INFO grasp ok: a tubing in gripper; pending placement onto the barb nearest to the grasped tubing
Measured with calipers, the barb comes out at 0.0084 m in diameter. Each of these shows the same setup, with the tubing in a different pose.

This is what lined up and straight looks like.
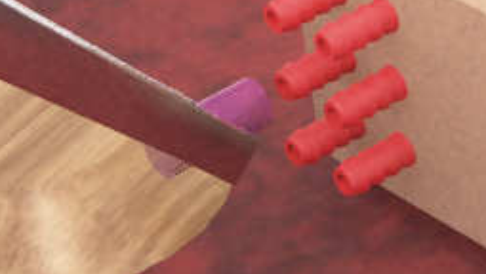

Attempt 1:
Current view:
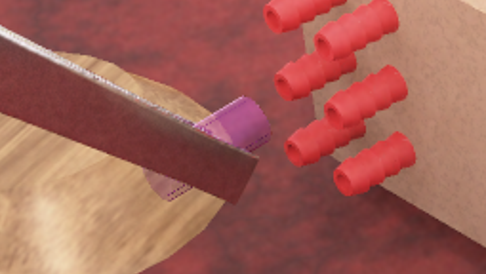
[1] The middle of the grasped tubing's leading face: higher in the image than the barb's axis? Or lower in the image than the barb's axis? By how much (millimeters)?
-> 3.1 mm lower
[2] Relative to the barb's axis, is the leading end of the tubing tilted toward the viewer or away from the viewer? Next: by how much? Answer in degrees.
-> 2.0 deg toward
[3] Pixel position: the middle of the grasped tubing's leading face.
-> [255, 118]
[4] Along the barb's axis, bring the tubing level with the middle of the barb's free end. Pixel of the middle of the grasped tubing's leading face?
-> [285, 102]
